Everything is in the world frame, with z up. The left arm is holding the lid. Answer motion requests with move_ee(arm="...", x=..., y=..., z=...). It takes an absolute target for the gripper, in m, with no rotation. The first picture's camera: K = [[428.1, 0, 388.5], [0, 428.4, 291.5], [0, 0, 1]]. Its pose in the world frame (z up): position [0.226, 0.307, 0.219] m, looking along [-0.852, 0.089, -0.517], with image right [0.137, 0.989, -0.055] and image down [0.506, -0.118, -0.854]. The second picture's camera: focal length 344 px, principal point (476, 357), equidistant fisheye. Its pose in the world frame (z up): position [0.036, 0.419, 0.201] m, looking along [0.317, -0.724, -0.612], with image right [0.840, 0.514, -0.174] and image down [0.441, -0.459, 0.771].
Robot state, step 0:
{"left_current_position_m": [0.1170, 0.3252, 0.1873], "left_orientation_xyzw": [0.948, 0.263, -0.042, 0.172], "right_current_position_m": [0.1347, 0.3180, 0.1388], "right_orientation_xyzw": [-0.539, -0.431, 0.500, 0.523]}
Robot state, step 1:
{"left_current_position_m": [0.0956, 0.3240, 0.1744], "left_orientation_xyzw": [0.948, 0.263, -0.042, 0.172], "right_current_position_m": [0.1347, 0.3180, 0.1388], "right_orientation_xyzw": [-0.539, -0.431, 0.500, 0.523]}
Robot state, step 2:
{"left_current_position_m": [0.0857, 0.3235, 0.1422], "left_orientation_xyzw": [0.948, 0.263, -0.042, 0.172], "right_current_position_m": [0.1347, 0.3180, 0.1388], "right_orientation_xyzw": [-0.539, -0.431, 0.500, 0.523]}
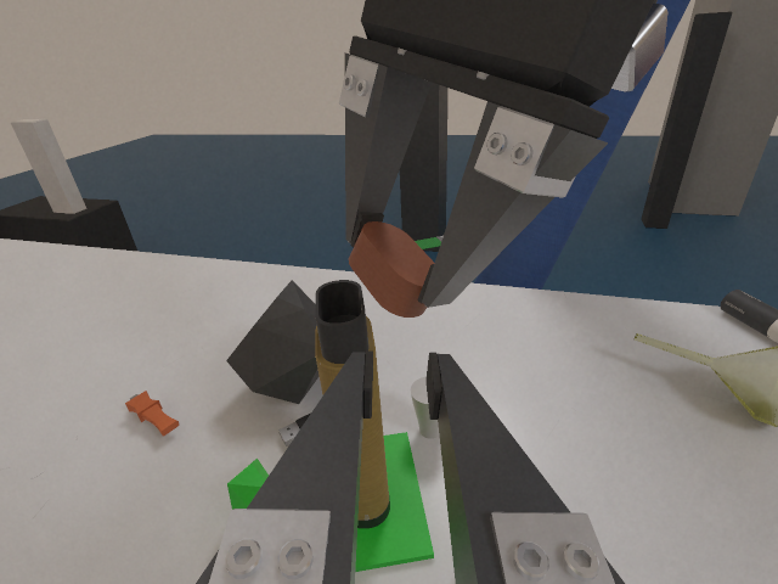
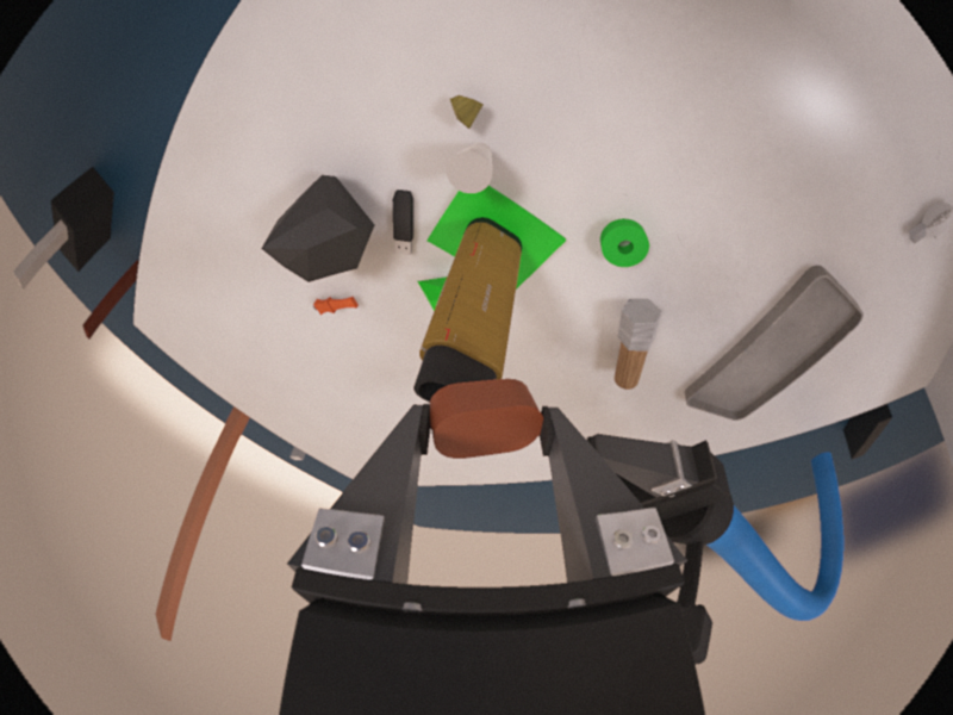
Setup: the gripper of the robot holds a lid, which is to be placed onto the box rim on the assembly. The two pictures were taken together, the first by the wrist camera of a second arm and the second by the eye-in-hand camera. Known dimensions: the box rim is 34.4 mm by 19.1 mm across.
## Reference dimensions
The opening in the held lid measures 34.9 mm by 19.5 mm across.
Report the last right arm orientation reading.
[-0.539, -0.431, 0.500, 0.523]

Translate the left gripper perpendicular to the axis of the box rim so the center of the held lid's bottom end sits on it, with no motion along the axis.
move_ee(arm="left", x=0.0817, y=0.3047, z=0.1422)

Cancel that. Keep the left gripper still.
move_ee(arm="left", x=0.0857, y=0.3235, z=0.1422)
